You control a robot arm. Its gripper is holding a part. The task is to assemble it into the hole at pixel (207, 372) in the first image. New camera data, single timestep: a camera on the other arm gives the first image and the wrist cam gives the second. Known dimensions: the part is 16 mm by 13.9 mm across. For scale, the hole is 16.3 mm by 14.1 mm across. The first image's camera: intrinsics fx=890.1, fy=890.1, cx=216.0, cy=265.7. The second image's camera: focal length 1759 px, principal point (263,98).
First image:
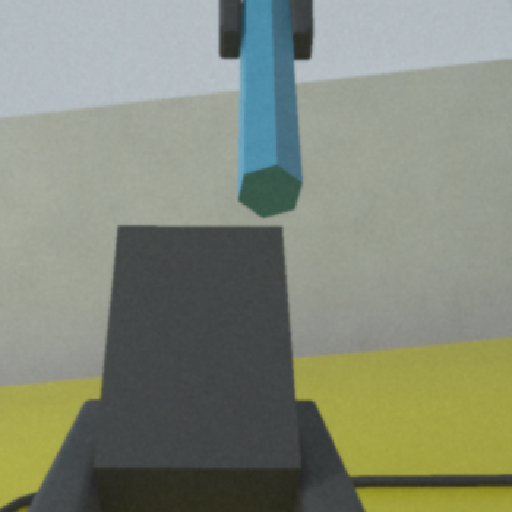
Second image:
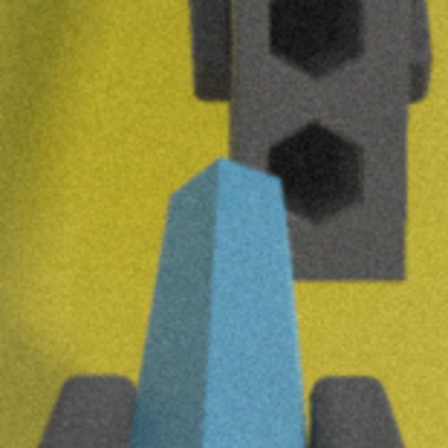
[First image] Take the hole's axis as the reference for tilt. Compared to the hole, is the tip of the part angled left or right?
Left.
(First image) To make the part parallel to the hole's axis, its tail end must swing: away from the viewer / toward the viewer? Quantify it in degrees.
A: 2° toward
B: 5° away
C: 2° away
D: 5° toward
D
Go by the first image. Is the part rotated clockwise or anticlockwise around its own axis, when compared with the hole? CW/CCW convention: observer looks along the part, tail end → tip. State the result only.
Anticlockwise
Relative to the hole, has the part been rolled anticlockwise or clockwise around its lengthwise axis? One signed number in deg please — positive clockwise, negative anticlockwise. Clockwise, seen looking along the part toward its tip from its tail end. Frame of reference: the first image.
-9
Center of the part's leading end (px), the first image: (269,192)
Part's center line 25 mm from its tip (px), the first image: (268,132)
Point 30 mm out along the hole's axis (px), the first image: (208,260)
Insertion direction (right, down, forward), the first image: [0.00, 0.74, -0.68]
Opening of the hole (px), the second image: (313,174)
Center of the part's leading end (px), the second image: (229,218)
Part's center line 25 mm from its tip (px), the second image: (227,274)
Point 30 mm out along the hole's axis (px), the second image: (329,204)
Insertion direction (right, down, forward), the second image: [-0.05, -0.09, 0.99]
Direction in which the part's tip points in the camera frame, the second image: [-0.01, -0.18, 0.98]
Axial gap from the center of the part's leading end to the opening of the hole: 50.7 mm
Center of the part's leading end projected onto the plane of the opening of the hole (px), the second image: (220,165)
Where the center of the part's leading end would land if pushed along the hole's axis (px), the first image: (281,368)
